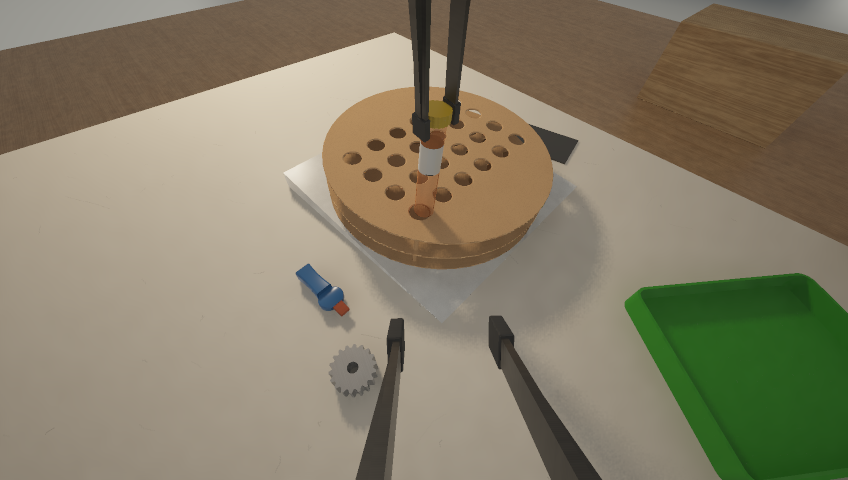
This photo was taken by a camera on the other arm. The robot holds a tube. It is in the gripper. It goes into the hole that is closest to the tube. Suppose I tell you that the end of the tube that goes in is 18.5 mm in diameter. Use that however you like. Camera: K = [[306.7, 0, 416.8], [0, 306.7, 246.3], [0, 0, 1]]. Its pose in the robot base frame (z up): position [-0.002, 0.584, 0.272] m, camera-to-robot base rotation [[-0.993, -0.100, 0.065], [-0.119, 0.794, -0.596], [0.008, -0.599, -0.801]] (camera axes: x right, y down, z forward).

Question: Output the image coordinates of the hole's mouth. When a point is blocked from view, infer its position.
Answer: (419, 211)

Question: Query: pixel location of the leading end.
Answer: (423, 210)

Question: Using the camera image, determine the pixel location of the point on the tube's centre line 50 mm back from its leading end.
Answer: (428, 169)

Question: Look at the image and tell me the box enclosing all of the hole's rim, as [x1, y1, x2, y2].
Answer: [409, 204, 429, 219]

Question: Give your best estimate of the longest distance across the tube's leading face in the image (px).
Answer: 17 px

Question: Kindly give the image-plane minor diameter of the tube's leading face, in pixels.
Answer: 12 px

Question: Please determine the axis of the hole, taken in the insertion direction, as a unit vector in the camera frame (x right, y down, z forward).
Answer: [-0.07, 0.55, 0.83]

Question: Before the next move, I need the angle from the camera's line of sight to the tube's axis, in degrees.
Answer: 44°

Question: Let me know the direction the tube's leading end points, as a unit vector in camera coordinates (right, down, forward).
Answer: [-0.07, 0.60, 0.80]

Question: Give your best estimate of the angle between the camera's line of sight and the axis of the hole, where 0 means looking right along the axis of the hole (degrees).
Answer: 40°

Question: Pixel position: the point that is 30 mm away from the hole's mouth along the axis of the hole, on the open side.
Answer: (421, 189)

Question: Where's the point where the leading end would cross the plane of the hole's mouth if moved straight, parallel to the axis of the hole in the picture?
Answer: (423, 211)

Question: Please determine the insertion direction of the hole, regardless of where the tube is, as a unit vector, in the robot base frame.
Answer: [0.07, -0.05, -1.00]

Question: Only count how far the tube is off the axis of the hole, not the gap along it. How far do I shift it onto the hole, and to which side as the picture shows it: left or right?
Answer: 4.3 mm to the left

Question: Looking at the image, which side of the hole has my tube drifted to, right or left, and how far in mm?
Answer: Right, 4.3 mm

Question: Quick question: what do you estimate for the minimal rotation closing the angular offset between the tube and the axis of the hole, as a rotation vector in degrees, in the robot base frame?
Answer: [-3, -1, 0]

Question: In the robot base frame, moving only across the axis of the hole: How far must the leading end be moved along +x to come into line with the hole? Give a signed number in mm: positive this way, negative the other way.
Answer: +4.3

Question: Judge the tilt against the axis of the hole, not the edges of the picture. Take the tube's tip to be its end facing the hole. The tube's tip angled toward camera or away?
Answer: toward
